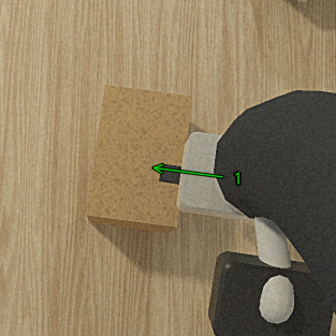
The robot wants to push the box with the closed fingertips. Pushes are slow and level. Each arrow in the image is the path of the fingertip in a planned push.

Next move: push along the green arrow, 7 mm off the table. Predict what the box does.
It slides along with almost no turn.
